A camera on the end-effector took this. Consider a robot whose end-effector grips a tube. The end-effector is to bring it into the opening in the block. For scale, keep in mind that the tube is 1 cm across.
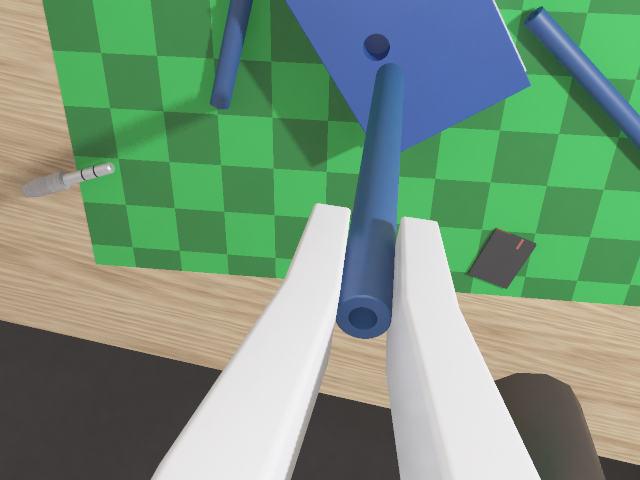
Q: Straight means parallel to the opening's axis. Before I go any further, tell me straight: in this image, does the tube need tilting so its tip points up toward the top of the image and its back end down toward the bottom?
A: No

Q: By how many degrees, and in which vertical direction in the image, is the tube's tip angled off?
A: 2° up

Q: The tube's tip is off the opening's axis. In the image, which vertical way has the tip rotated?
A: Up

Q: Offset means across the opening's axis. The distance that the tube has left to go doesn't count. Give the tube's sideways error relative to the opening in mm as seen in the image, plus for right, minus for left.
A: +6.0 mm

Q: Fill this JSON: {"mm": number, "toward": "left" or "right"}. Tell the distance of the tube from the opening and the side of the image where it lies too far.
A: {"mm": 6.0, "toward": "right"}

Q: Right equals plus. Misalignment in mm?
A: 6.0 mm
